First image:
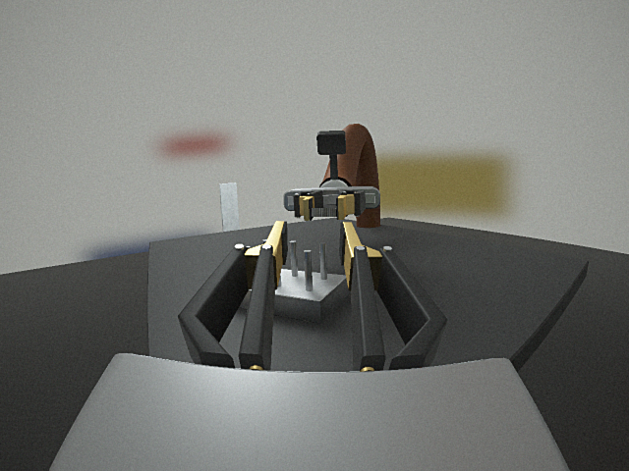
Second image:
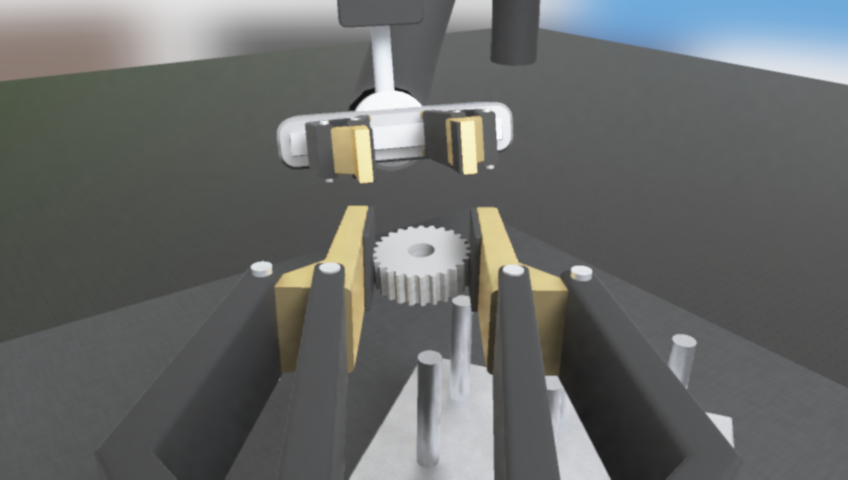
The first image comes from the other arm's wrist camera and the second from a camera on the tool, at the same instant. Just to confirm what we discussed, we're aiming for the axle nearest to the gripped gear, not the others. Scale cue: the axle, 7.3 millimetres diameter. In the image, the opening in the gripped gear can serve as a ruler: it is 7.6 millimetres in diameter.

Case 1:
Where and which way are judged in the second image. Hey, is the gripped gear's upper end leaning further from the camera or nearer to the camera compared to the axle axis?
Nearer

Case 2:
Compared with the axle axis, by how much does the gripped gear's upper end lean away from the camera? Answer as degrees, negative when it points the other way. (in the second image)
-6

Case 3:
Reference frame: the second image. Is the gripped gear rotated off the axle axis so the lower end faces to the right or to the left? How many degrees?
3 degrees right

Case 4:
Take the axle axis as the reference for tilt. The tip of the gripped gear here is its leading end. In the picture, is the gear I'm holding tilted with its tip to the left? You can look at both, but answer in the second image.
No

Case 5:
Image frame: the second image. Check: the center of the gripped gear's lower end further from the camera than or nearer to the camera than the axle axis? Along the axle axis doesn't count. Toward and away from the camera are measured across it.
Nearer

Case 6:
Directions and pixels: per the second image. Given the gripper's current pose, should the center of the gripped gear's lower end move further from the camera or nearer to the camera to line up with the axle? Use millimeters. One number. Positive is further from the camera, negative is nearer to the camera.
1.6

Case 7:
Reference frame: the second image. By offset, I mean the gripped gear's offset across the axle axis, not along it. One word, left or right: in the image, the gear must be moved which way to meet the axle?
right

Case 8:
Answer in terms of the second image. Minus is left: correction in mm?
2.6 mm
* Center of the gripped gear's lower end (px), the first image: (324, 216)
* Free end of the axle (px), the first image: (322, 243)
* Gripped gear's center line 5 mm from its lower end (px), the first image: (324, 211)
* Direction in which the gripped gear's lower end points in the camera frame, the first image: [-0.02, 1.00, 0.09]
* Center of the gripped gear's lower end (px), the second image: (422, 277)
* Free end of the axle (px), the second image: (429, 357)
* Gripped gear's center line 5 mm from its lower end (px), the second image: (421, 262)
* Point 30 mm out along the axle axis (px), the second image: (431, 269)
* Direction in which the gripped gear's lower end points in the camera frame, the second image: [0.04, 0.86, 0.51]
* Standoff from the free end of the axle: 28.2 mm
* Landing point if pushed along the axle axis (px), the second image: (421, 360)
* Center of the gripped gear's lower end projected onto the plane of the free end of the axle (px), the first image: (325, 242)
